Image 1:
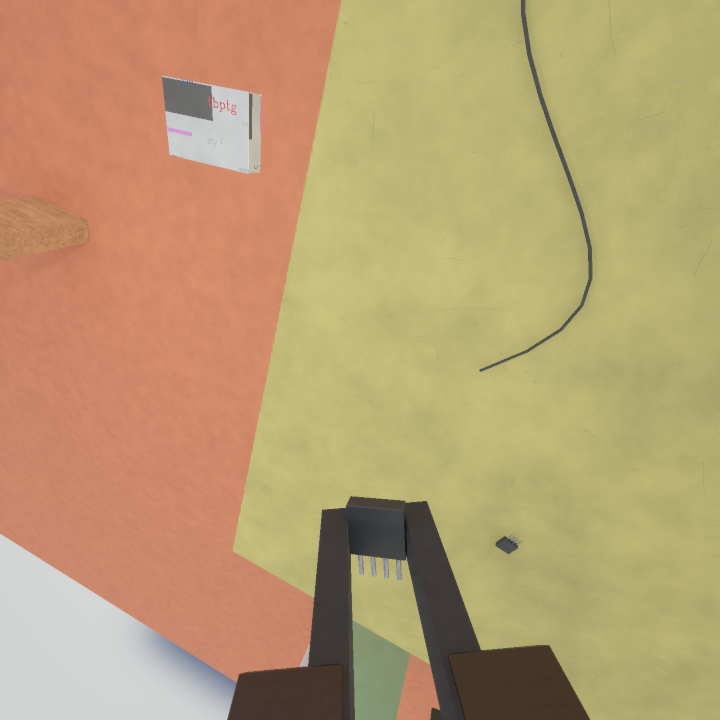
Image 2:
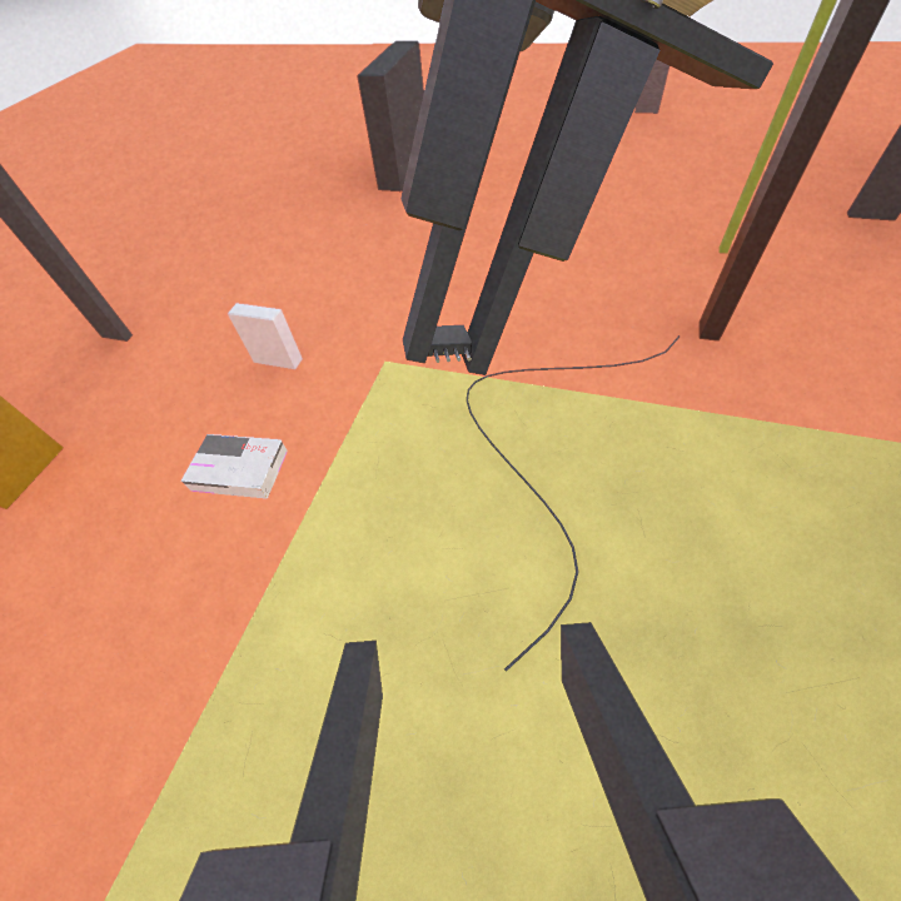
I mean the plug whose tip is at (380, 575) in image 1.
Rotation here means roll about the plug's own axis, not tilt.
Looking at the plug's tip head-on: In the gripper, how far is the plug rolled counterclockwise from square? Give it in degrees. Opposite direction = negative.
16.2
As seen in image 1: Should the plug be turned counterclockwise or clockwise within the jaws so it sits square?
Counterclockwise
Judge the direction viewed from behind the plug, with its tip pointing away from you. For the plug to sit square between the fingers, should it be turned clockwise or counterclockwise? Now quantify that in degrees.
Counterclockwise, 16.2 degrees
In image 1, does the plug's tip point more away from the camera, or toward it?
Away
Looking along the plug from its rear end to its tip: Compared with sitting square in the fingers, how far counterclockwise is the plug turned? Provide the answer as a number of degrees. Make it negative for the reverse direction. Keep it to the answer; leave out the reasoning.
-16.2
